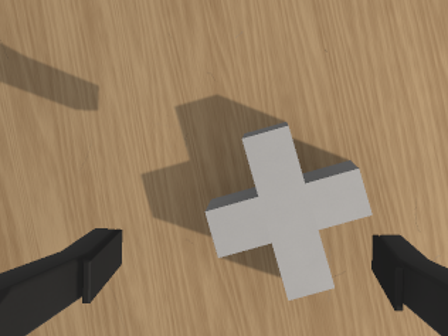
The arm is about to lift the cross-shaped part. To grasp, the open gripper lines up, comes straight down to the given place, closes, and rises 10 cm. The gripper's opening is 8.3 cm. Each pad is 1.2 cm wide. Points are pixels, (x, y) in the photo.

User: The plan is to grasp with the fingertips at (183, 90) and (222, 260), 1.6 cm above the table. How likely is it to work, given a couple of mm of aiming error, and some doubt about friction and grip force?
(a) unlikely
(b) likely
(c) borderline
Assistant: a
